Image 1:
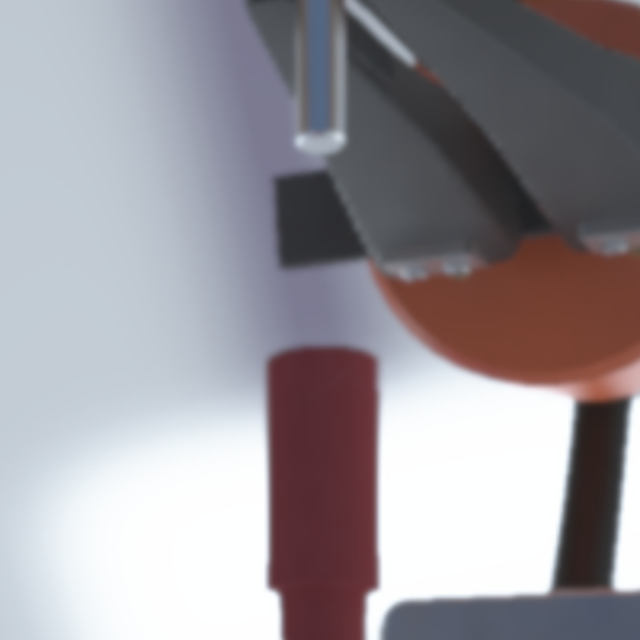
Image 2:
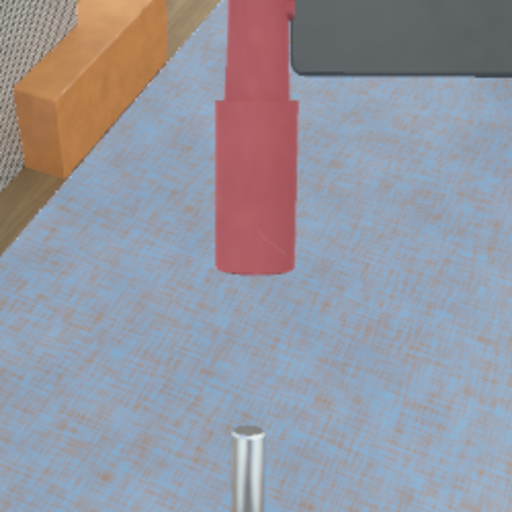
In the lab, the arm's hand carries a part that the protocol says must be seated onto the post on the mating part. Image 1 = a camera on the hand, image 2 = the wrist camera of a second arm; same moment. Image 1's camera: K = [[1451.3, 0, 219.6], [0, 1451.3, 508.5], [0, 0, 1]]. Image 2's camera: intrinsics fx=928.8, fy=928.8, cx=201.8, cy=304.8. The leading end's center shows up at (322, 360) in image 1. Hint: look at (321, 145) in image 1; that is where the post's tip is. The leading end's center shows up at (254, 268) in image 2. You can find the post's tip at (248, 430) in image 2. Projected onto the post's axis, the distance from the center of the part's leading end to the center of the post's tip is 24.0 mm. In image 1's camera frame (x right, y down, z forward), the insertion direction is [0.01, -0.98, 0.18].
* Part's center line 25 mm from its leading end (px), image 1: (323, 606)
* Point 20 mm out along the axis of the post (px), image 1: (321, 327)
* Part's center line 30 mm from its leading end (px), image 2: (257, 51)
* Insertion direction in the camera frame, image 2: [0.00, 0.97, 0.23]
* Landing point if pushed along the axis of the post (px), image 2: (252, 426)
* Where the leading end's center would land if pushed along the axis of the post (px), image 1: (322, 137)
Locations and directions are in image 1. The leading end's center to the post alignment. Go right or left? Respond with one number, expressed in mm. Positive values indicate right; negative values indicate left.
0
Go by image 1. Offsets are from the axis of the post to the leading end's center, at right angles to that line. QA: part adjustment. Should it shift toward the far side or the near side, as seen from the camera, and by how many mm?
Far side, 2 mm
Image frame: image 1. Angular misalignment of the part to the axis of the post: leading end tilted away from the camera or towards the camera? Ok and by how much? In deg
0°
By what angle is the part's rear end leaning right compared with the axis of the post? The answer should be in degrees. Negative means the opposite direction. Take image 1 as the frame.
0
